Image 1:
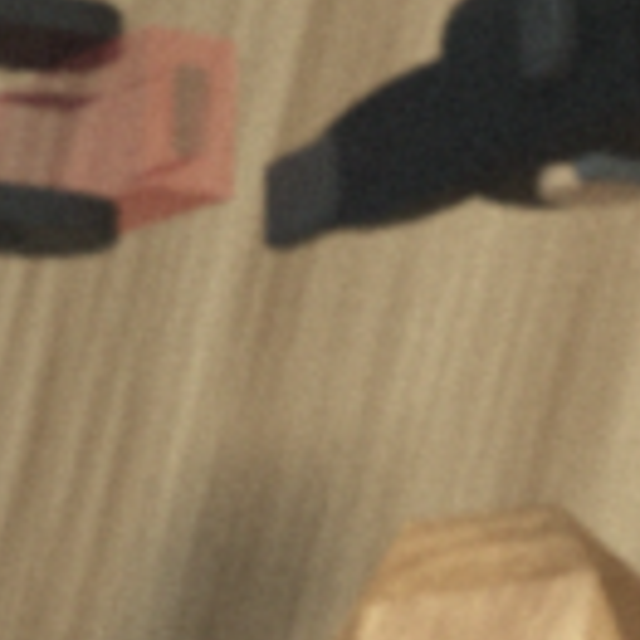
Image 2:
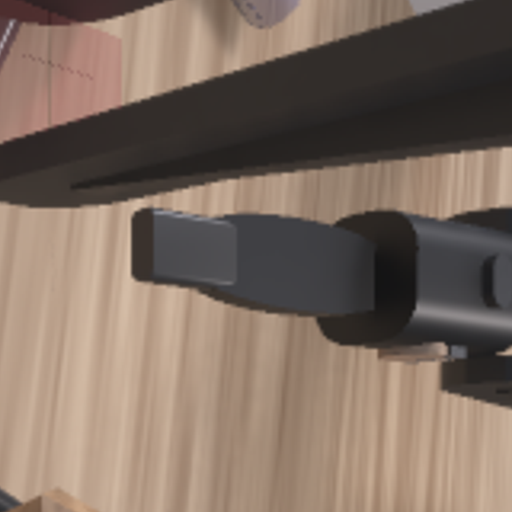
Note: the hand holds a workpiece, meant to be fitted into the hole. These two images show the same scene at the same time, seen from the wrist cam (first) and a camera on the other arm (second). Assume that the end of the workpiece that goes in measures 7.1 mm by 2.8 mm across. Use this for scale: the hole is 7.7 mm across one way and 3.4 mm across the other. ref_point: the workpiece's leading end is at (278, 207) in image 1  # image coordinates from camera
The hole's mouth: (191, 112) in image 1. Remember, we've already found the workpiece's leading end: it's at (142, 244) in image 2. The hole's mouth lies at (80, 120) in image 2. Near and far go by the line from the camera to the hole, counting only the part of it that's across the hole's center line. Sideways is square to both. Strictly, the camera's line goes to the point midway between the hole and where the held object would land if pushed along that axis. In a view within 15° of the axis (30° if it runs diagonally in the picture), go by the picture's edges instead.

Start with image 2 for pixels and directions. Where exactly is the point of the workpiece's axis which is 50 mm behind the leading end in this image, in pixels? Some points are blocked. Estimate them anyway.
(437, 289)

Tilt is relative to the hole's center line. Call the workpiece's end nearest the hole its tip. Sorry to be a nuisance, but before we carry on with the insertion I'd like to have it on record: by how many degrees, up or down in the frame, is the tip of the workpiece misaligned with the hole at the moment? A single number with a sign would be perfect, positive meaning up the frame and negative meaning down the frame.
-3°

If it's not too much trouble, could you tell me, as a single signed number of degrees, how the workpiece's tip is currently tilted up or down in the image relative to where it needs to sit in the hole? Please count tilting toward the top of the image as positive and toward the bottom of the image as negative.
-3°

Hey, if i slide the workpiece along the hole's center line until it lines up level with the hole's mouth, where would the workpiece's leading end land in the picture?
(70, 227)

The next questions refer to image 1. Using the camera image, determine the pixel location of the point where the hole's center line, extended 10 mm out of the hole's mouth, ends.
(258, 85)

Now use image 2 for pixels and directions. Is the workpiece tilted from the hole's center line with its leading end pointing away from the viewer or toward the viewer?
Away

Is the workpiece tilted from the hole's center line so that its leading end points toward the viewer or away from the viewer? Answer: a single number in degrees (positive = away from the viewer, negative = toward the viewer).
+7

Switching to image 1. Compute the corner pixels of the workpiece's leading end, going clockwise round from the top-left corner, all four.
(262, 159), (295, 163), (294, 254), (261, 251)

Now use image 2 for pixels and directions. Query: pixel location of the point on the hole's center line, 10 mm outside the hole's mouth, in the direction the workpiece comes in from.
(141, 138)

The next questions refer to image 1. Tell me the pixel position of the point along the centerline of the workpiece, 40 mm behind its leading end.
(555, 83)

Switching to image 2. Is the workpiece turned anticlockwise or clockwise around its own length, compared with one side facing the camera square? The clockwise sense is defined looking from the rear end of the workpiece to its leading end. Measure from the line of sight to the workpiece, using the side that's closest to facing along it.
Clockwise

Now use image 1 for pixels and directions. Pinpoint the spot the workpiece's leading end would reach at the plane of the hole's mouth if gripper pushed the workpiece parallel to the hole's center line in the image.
(198, 232)
